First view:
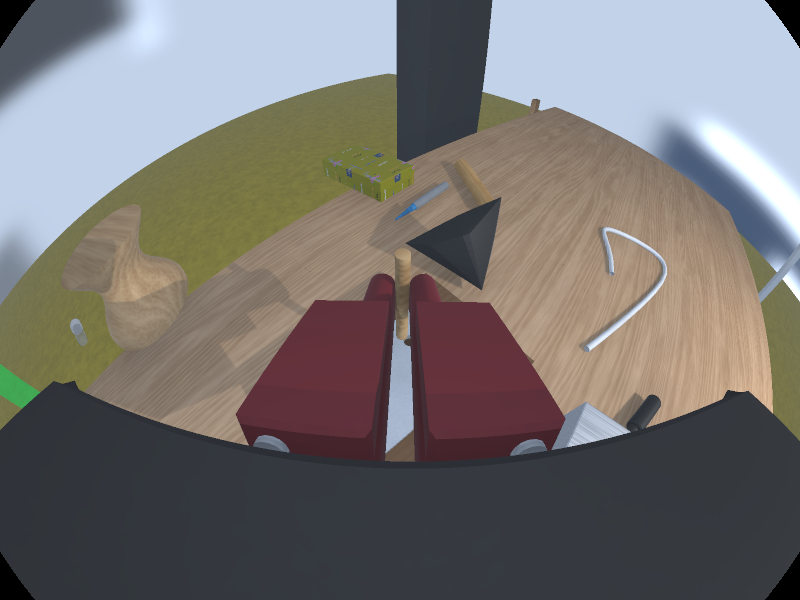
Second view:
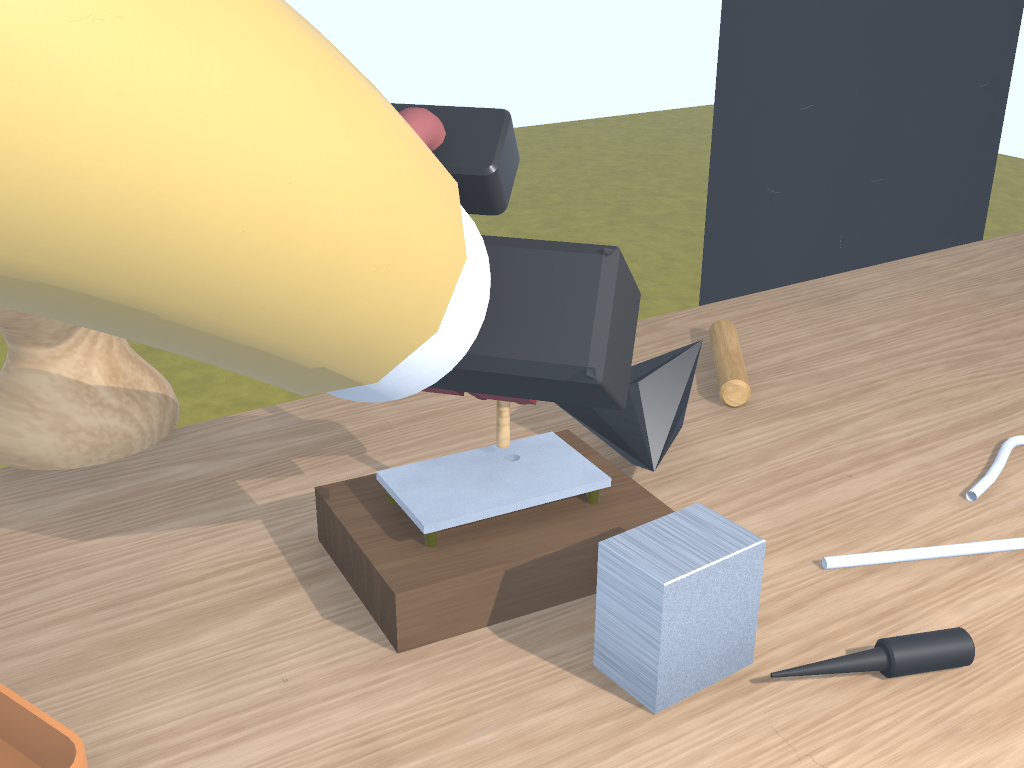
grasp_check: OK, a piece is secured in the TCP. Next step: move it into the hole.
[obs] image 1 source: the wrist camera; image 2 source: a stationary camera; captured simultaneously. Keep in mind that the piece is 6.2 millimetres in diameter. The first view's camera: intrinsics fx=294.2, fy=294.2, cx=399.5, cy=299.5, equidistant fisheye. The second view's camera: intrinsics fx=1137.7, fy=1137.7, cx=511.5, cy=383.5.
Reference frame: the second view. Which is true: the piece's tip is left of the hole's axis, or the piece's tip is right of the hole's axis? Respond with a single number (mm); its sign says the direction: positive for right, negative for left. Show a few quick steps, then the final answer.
Tip at (503, 445), hole at (512, 457)
Gap along the axis ≈ 5.5 mm
Pushed straight in, it lands at (503, 456)
Its miss has a component of 9.5 px left
Scale that way ≈ 2.21 px/mm
Offset = 9.5 / 2.21 = 4.3 mm
Answer: -4.3
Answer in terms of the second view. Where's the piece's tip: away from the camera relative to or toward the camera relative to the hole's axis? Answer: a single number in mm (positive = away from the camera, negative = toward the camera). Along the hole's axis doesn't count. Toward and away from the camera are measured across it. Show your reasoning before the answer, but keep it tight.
The second view: tip at (503, 445), hole at (512, 457)
The first view: tip at (401, 335), hole at (410, 340)
Let g be the gap along the axis, d the offset away from the second view's camera, and s the offset to the right in the second view
s ≈ -4.3 mm
In the second view it looks 5.5 mm out along the axis: 0.89 g + 0.46 d = 5.5
In the first view it looks 2.7 mm out along the axis: 0.49 g + 0.83 d + 0.28 s = 2.7
Solving: g = 5.4 mm, d = 1.5 mm
Answer: 1.5
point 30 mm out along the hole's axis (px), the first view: (411, 309)
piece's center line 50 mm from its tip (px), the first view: (402, 271)
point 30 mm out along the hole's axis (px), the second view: (512, 397)
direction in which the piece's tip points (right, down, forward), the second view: [-0.01, 0.92, 0.40]
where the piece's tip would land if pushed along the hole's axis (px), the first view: (401, 339)
